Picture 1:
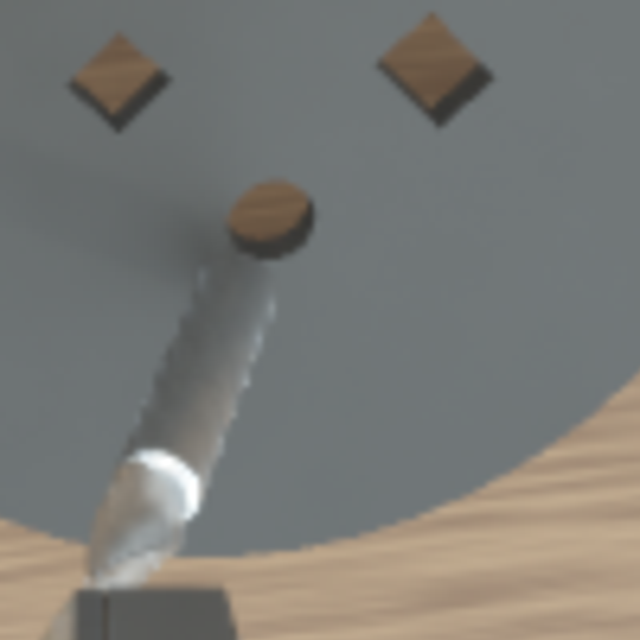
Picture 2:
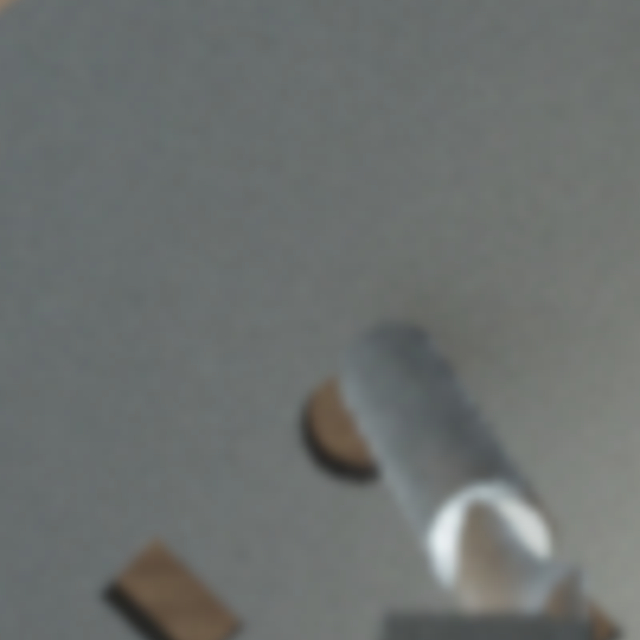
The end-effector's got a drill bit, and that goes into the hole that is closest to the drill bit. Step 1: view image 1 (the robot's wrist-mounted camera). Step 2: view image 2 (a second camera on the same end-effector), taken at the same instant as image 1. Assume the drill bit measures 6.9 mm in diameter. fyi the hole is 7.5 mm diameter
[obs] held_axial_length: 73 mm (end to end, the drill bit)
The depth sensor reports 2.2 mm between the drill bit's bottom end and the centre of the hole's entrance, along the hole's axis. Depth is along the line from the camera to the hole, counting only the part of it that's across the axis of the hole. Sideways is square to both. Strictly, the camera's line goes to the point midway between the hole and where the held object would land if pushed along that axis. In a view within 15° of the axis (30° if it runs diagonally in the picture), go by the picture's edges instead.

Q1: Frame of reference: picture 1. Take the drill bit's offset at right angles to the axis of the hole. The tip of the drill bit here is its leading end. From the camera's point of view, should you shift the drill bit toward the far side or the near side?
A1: The near side

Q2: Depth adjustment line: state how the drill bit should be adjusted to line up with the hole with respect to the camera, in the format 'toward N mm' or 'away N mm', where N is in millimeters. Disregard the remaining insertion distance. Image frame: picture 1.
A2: toward 4 mm

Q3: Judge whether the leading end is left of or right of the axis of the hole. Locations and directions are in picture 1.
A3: Left

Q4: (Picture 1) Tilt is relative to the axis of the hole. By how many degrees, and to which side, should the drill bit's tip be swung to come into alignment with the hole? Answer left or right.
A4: 19 degrees, left

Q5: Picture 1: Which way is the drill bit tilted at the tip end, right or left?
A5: Right

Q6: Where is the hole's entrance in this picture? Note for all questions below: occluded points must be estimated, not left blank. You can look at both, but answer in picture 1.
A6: [271, 221]

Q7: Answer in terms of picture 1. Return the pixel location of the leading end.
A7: [239, 285]

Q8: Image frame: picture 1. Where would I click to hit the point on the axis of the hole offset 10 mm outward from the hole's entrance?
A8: [290, 278]

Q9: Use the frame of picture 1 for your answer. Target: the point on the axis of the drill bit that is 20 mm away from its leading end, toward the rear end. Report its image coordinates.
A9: [189, 408]

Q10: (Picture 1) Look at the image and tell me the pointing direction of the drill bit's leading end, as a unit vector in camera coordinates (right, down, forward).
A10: [0.27, -0.65, 0.71]

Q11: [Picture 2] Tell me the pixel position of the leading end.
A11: [390, 371]

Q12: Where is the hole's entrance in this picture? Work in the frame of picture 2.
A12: [355, 429]

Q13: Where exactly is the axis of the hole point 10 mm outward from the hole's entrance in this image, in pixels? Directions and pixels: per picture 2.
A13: [327, 483]

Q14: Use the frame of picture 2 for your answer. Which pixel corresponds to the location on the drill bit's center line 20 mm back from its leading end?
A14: [451, 473]

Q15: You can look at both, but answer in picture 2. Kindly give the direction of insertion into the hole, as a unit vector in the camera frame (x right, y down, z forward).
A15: [0.18, -0.13, 0.98]

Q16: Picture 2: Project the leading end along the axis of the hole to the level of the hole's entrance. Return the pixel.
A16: [395, 360]

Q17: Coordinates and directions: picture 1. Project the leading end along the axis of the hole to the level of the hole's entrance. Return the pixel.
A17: [236, 272]

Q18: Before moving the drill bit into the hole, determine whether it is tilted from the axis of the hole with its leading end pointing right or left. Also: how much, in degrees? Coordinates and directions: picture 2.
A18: 17° left

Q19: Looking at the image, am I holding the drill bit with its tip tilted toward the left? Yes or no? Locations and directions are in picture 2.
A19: Yes
